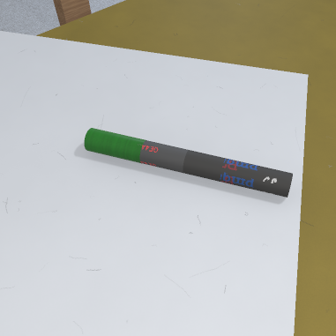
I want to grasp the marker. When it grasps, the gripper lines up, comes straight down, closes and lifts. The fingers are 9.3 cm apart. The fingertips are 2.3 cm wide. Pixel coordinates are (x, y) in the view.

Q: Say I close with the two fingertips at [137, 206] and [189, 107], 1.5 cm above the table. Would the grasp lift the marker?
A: No
